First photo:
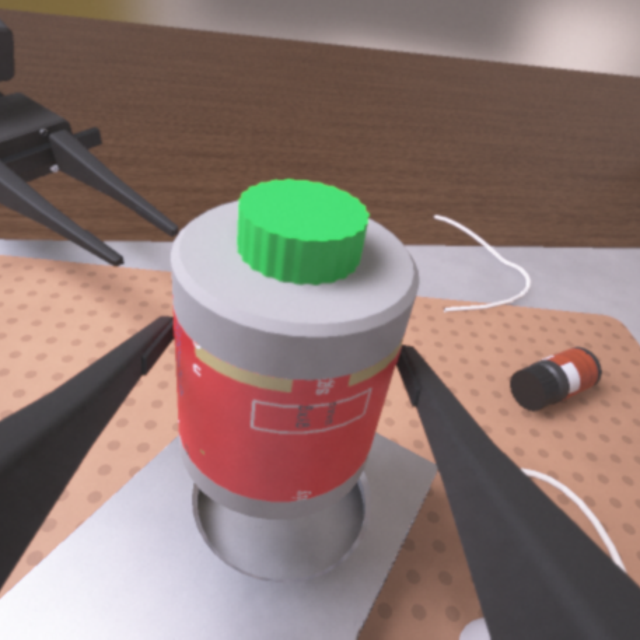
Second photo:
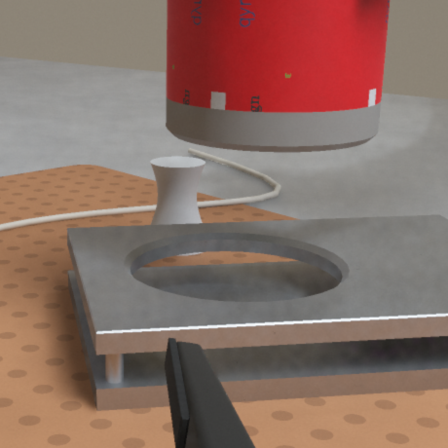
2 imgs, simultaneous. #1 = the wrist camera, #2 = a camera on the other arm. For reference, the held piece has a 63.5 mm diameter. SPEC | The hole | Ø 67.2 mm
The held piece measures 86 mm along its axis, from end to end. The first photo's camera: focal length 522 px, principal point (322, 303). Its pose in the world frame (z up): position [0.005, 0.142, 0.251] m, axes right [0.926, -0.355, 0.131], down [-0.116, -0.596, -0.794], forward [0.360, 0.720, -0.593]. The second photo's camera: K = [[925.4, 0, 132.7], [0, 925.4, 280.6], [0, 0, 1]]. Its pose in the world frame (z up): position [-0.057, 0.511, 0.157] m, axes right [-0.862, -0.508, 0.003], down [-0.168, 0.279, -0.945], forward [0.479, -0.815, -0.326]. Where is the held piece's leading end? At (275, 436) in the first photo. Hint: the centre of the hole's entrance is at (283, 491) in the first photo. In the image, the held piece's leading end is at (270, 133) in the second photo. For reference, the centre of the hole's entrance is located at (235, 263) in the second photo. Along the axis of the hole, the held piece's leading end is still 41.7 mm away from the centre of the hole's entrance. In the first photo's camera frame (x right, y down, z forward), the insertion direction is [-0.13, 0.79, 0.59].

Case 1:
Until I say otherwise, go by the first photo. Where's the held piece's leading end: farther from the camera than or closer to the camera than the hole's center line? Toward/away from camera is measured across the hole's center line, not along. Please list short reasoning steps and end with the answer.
The first photo: leading end at (275, 436), hole at (283, 491)
The second photo: leading end at (270, 133), hole at (235, 263)
Let g be the gap along the axis, d the offset away from the first photo's camera, and s the offset to the right in the first photo
s ≈ -5.6 mm
In the first photo it looks 17.1 mm out along the axis: 0.55 g + 0.83 d + 0.02 s = 17.1
In the second photo it looks 39.8 mm out along the axis: 0.95 g - 0.21 d + 0.23 s = 39.8
Solving: g = 41.7 mm, d = -6.9 mm
Final answer: Closer
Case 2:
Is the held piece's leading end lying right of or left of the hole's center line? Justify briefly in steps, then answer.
Leading end at (275, 436), hole at (283, 491)
Gap along the axis ≈ 41.7 mm
Pushed straight in, it lands at (267, 505)
Its miss has a component of 14.2 px left
Scale that way ≈ 2.54 px/mm
Offset = 14.2 / 2.54 = 5.6 mm
Final answer: Left
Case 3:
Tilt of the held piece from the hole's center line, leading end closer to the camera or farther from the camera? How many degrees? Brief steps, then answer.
If it were straight, the held piece would be seen about 39° from end-on
It's seen about 39° from end-on
Its back end leans 39 - 39 = 0°
Final answer: 0°
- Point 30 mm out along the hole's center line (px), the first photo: (290, 443)
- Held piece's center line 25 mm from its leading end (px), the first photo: (282, 384)
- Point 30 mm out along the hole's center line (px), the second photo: (239, 170)
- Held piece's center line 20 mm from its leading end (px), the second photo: (273, 66)
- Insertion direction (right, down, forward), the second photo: [0.00, 0.95, 0.33]
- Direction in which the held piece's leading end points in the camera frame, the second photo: [0.00, 0.95, 0.32]
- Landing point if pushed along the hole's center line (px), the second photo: (263, 263)
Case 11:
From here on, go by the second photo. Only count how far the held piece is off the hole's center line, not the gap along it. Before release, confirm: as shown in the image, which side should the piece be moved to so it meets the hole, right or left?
Left
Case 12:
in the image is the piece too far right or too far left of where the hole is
too far right
